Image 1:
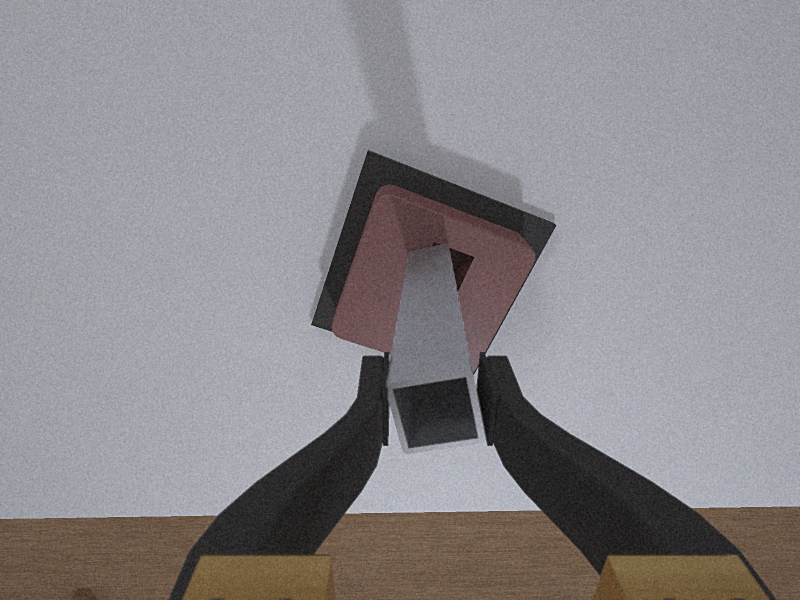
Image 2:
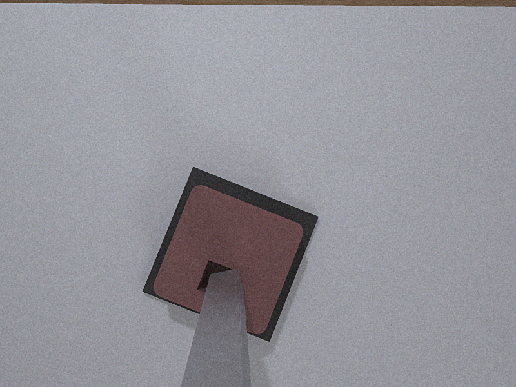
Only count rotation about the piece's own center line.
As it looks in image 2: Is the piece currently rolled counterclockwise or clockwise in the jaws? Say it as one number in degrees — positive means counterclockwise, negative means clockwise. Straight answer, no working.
13
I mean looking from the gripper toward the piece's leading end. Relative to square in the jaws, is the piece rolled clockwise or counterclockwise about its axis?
counterclockwise
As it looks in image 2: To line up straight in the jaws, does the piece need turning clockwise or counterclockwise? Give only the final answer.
clockwise
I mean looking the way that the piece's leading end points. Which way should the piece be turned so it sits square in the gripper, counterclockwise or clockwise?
clockwise
